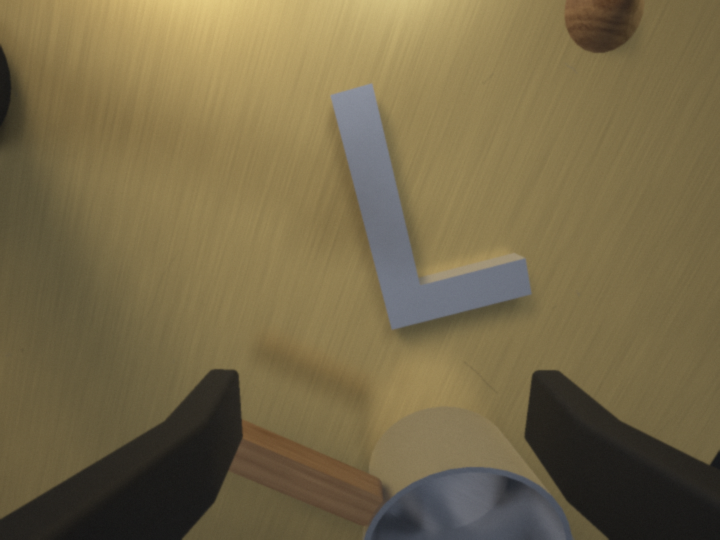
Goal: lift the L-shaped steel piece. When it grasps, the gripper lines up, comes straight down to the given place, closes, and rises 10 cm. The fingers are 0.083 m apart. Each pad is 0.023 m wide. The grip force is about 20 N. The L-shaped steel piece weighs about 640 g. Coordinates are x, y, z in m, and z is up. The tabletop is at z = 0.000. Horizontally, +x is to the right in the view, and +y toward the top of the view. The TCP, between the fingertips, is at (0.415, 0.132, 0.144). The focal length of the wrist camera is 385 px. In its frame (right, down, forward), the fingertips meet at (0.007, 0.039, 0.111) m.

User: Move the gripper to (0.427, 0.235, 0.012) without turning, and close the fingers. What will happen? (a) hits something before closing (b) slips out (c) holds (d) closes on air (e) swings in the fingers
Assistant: e
